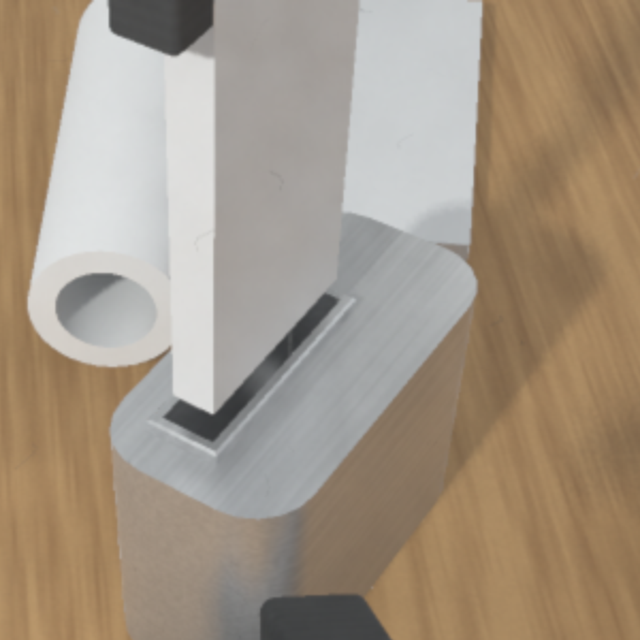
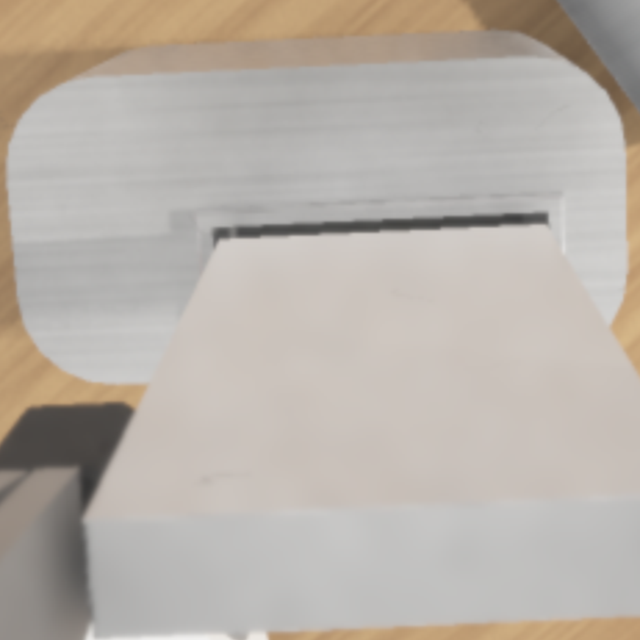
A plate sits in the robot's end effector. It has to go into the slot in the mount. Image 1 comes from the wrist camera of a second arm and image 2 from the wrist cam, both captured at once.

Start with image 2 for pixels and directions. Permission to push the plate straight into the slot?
Yes. It's lined up and straight, so slide it straight in.
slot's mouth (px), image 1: [254, 356]
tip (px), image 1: [257, 336]
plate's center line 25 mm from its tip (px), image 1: [261, 197]
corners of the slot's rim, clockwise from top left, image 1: [291, 278], [341, 299], [212, 442], [162, 417]
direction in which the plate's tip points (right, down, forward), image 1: [0.06, 0.63, 0.77]
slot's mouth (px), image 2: [382, 261]
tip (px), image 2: [384, 264]
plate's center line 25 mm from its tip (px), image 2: [386, 320]
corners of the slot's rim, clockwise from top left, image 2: [211, 227], [548, 211], [551, 294], [217, 309]
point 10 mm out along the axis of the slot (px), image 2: [382, 281]
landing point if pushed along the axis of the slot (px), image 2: [383, 255]
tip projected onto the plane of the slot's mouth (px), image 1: [256, 359]
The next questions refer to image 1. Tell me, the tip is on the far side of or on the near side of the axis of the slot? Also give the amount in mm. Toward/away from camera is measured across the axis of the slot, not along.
0 mm
